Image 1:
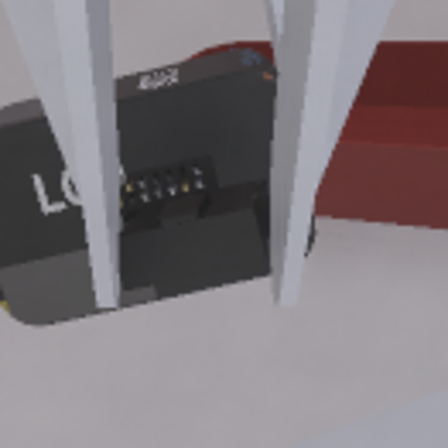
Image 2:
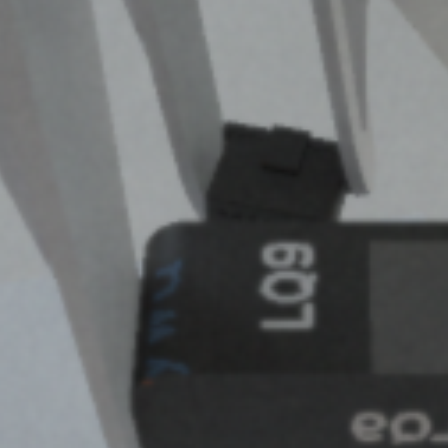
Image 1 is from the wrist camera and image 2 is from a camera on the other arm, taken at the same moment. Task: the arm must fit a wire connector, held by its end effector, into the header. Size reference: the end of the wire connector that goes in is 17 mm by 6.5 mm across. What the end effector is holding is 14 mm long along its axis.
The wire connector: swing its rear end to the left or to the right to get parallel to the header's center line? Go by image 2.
left

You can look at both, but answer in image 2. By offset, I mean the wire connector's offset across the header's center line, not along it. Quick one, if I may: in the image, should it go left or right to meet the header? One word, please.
right

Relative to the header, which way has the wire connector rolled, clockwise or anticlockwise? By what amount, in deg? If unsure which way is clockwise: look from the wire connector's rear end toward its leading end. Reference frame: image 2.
anticlockwise, 2.2°

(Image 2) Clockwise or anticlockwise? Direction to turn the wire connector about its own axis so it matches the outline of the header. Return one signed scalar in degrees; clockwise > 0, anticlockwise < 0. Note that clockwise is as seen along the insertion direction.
2.2

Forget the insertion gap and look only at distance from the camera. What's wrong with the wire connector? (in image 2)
Too far from the camera.

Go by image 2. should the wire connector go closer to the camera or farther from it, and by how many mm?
closer to the camera, 2.0 mm

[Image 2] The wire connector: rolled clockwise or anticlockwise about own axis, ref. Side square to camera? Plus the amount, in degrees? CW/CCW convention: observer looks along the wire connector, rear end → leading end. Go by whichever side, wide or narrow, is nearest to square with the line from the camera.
clockwise, 13.5°

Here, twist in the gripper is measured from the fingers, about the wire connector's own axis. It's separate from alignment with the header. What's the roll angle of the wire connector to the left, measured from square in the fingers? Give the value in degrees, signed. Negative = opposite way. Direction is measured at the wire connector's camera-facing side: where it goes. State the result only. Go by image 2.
-15.6
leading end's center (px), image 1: (209, 214)
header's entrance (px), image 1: (157, 190)
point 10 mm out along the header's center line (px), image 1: (155, 208)
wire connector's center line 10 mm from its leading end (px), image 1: (193, 239)
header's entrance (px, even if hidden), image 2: (318, 294)
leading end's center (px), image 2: (267, 227)
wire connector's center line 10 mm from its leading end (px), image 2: (284, 174)
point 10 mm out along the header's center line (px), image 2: (319, 235)
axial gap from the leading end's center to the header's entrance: 12.9 mm
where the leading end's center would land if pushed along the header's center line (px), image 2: (264, 303)
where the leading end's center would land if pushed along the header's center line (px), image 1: (207, 191)

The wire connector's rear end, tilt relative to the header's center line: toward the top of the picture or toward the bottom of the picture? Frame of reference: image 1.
down

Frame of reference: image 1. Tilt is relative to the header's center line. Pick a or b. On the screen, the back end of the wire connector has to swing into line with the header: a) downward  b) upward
b
